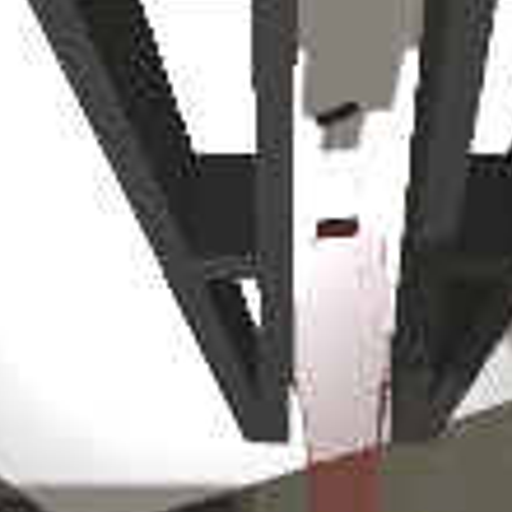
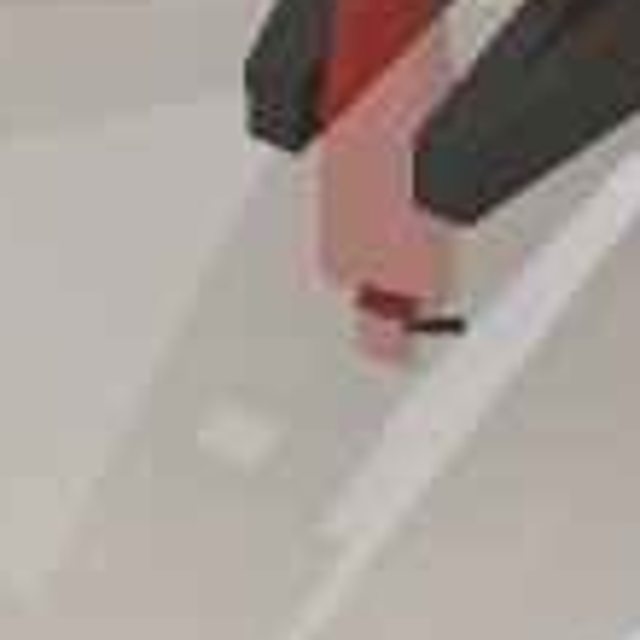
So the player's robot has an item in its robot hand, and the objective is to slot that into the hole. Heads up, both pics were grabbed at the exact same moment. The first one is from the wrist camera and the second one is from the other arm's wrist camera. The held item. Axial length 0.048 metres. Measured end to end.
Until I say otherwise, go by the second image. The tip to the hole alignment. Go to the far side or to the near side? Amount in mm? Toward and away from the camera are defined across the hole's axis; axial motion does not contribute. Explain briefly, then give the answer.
The second image: tip at (388, 354), hole at (433, 326)
The first image: tip at (336, 186), hole at (336, 115)
Let g be the gap along the axis, d the offset away from the second image's camera, and s the offset to the right in the second image
s ≈ -3.0 mm
In the second image it looks -2.0 mm out along the axis: 0.71 g + 0.7 d + 0.01 s = -2.0
In the first image it looks 6.4 mm out along the axis: 0.69 g - 0.64 d - 0.34 s = 6.4
Solving: g = 2.7 mm, d = -5.5 mm
Final answer: Far side, 5.5 mm

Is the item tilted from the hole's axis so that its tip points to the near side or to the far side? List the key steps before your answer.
If it were straight, the item would be seen about 45° from end-on
It's seen about 43° from end-on
Its rear end leans 45 - 43 = 2° to the near side, so its tip points to the far side
Final answer: Far side

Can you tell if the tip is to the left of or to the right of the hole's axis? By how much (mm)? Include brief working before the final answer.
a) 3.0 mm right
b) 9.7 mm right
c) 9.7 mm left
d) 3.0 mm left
Tip at (388, 354), hole at (433, 326)
Gap along the axis ≈ 2.7 mm
Pushed straight in, it lands at (387, 382)
Its miss has a component of 44.4 px left
Scale that way ≈ 14.6 px/mm
Offset = 44.4 / 14.6 = 3.0 mm
Final answer: d

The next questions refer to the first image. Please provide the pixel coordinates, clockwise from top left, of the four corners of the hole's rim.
(311, 118), (353, 100), (361, 111), (320, 129)

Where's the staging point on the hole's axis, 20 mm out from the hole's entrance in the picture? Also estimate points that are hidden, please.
(340, 287)

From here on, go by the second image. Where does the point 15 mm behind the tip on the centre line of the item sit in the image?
(388, 194)

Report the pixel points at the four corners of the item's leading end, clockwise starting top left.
(365, 338), (419, 355), (411, 369), (356, 352)

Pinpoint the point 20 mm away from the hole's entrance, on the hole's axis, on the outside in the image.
(443, 105)

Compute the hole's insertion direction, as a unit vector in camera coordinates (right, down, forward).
[0.05, 0.63, 0.77]

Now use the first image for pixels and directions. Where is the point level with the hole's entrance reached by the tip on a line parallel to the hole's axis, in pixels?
(336, 165)

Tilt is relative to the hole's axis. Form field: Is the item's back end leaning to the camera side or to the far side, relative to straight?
The back end leans 2° to the far side.
